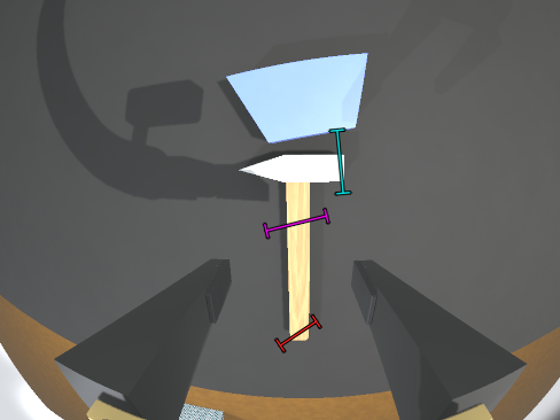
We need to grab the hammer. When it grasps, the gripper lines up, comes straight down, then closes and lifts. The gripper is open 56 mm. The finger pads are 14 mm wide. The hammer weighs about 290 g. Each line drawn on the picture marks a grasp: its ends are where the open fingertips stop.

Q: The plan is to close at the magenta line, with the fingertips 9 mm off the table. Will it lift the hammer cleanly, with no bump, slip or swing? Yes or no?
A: Yes
